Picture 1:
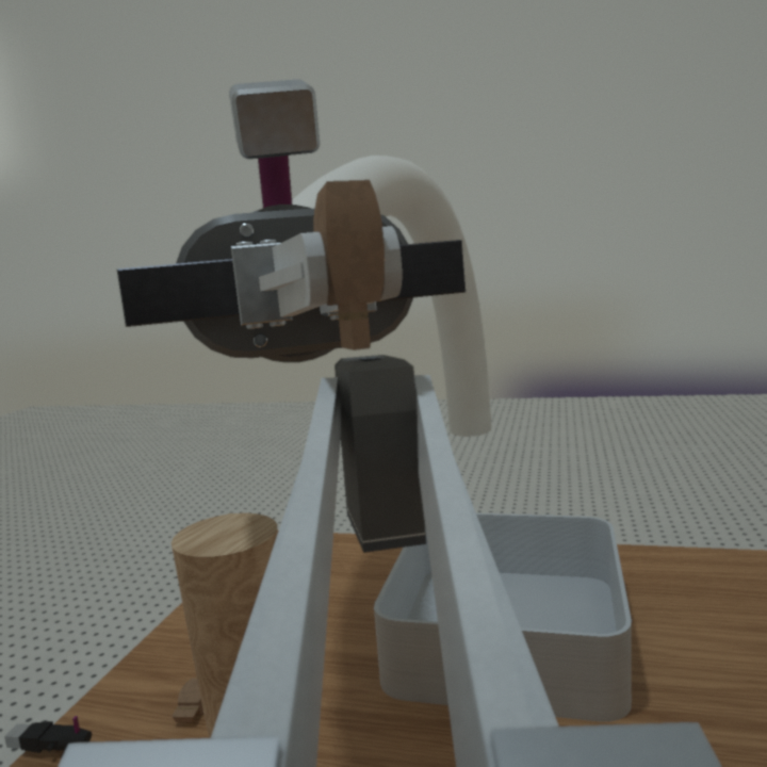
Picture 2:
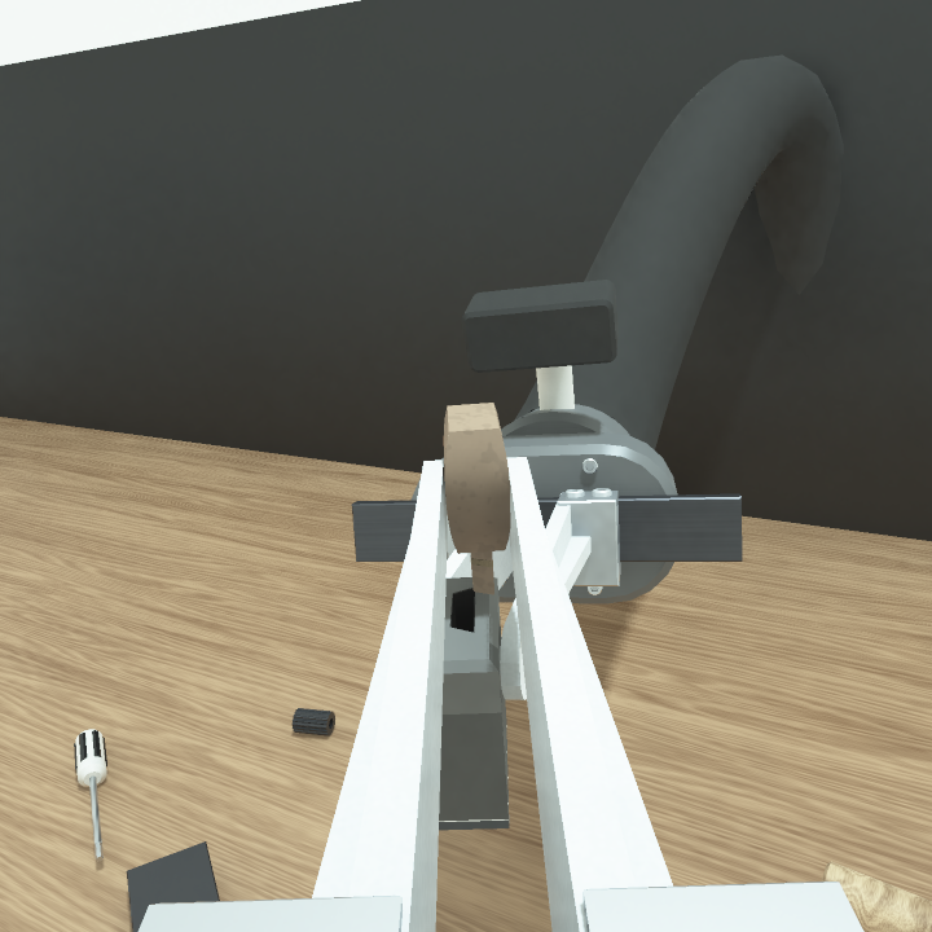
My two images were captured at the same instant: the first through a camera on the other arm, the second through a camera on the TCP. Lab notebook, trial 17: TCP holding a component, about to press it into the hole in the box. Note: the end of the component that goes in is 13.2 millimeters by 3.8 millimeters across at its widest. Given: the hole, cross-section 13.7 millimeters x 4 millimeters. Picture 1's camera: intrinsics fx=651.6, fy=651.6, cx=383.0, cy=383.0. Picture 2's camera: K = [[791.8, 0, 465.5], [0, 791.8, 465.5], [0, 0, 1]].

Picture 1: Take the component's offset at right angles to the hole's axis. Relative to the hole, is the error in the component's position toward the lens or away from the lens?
Toward the lens
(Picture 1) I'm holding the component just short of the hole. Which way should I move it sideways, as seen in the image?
Right.
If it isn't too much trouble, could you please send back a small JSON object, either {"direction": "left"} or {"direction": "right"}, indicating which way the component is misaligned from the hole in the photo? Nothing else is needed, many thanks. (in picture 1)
{"direction": "left"}
